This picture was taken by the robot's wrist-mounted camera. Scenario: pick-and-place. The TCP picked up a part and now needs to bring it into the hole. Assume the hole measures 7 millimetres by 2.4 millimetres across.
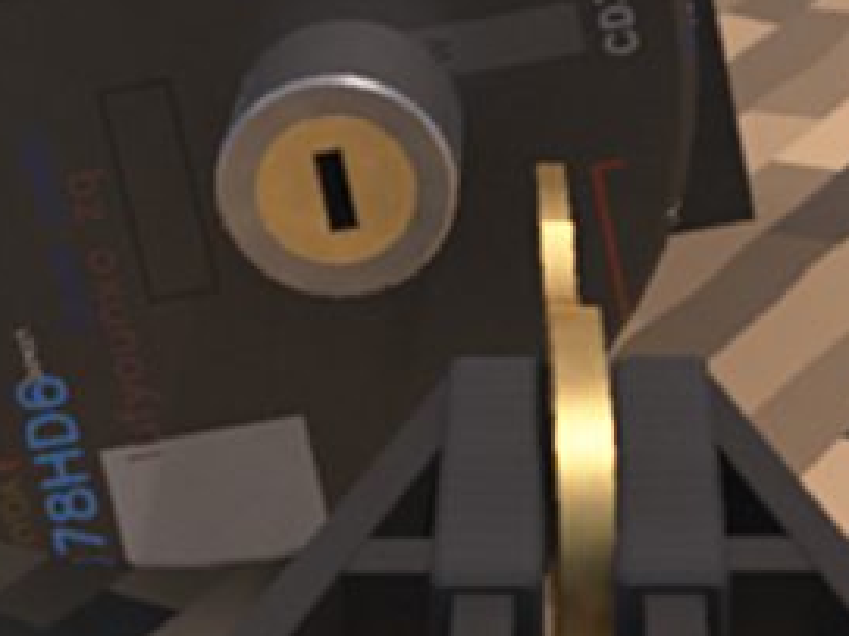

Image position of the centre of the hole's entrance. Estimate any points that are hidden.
(335, 190)
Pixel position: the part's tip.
(550, 176)
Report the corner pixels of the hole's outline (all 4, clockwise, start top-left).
(311, 152), (341, 147), (360, 227), (330, 233)
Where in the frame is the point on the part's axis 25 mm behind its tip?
(564, 352)
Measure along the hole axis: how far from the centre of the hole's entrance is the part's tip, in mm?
5.4 mm
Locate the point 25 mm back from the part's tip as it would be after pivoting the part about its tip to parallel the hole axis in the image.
(545, 340)
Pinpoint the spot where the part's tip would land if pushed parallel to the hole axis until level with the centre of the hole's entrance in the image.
(550, 145)
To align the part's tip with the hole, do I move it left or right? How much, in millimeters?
16.4 mm left
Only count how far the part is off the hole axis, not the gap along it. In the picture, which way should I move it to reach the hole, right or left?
left
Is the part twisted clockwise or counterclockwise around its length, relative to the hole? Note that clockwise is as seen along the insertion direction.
clockwise
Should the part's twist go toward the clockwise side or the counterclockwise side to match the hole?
counterclockwise
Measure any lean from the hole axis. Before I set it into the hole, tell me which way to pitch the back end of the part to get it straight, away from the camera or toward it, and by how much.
Toward the camera by 2°
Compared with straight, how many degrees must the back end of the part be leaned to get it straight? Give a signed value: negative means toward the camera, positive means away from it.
-2°
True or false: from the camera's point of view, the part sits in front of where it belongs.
True
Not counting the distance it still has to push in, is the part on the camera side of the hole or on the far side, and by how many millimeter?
On the camera side, 5.7 mm.
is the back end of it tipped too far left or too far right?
right
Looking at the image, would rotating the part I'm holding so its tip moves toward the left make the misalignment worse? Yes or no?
Yes
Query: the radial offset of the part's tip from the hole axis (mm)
17.4
